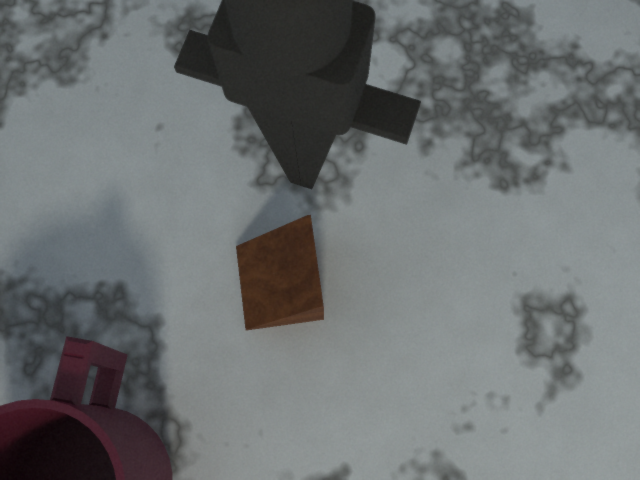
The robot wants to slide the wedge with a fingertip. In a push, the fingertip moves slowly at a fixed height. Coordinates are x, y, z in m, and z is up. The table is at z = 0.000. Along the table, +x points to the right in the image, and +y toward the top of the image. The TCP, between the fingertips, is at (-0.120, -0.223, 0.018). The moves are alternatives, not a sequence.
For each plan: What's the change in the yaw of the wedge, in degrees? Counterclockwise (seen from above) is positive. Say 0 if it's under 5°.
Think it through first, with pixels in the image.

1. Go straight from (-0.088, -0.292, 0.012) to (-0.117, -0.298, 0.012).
Center of mass: (289, 275)
Path: (364, 304) to (310, 315)
Looking along the push, its line passes 0.023 m left of the center of mass.
Pushing on the left turns it clockwise.
Answer: -29

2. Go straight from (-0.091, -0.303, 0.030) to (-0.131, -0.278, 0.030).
Center of mass: (289, 275)
Path: (360, 320) to (282, 272)
Looking along the push, its line passes 0.002 m left of the center of mass.
The fingertip meets that side 40° from head-on, so it slides along it, and the force ends up left of the center of mass.
That turns it clockwise.
Answer: -32
